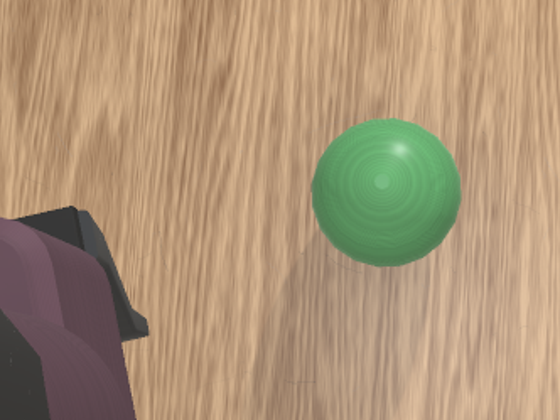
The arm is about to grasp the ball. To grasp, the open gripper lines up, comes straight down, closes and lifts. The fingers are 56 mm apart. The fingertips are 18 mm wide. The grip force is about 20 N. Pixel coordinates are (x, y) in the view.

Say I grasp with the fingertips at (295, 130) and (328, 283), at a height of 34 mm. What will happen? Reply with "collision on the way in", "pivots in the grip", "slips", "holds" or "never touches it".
slips
